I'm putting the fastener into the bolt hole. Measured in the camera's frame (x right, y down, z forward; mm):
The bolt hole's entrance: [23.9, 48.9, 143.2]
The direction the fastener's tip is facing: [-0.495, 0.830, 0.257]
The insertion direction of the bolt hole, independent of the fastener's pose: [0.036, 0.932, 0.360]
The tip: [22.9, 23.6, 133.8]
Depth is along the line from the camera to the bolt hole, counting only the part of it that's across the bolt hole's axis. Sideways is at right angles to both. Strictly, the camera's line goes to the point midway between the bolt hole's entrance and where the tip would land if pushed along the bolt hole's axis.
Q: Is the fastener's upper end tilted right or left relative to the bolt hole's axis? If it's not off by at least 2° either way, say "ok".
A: right
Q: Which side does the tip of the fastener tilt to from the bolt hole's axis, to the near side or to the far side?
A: near side
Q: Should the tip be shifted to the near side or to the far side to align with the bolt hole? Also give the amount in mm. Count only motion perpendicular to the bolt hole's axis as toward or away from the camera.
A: near side, 0.3 mm
